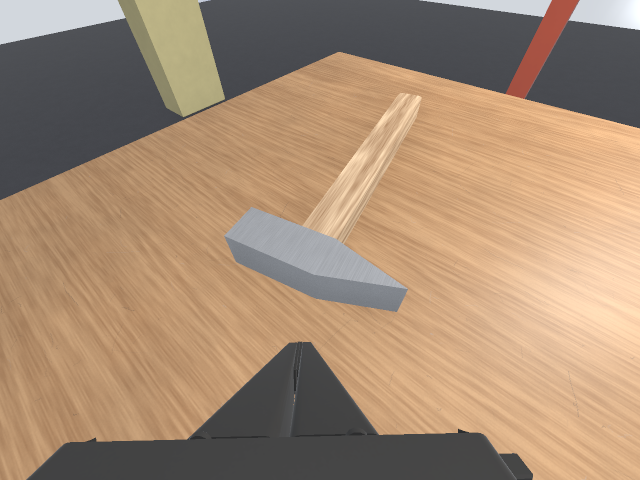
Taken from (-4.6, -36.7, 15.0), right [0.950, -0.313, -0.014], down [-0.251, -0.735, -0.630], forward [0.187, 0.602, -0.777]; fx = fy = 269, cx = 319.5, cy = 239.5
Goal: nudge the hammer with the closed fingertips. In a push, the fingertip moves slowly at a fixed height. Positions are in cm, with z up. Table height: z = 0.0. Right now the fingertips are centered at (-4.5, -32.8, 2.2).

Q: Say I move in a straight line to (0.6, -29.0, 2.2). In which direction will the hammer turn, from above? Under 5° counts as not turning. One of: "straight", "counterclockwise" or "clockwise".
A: counterclockwise

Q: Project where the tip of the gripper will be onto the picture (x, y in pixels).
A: (366, 258)

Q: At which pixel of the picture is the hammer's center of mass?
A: (312, 241)

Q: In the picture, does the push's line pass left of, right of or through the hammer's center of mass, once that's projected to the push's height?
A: Right of it

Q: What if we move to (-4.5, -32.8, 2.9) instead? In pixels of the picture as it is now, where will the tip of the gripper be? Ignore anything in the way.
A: (299, 347)

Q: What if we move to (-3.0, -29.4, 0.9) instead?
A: (311, 292)

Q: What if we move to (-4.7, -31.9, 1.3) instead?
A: (291, 341)

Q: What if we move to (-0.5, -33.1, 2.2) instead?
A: (382, 331)
